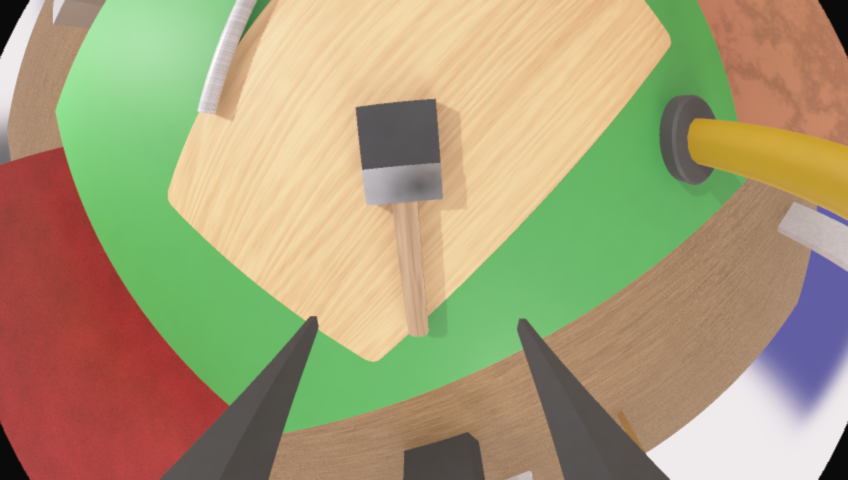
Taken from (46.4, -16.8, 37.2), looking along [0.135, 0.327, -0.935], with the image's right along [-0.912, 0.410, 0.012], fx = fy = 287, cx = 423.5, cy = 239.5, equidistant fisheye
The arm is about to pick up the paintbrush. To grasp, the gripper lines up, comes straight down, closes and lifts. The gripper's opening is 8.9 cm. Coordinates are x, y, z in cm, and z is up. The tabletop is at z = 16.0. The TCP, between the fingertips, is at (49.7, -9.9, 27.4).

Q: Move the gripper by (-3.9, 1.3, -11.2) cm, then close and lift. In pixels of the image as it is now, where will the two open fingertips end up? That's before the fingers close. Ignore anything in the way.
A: (414, 230) and (524, 232)

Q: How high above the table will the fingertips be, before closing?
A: 0.2 cm

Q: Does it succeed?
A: No.

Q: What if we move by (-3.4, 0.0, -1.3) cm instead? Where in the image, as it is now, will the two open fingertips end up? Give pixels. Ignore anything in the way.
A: (386, 281) and (571, 280)

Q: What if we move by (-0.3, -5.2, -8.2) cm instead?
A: (322, 181) and (459, 181)

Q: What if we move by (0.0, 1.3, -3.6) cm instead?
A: (349, 300) and (505, 301)

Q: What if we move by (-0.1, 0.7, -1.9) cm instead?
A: (337, 309) and (512, 311)
